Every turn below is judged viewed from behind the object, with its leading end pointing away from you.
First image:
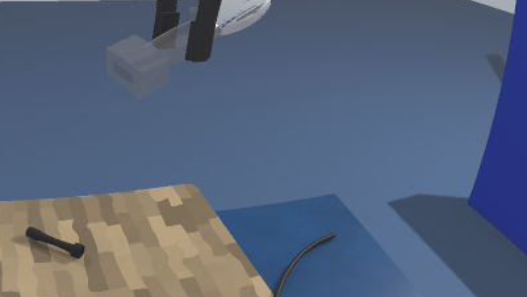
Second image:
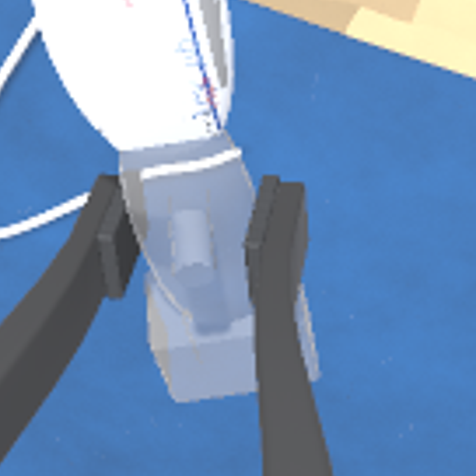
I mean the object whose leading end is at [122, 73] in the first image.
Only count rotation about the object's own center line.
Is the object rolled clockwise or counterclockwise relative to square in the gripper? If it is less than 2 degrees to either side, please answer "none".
Counterclockwise

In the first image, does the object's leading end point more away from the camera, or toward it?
Toward

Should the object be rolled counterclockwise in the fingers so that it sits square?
No
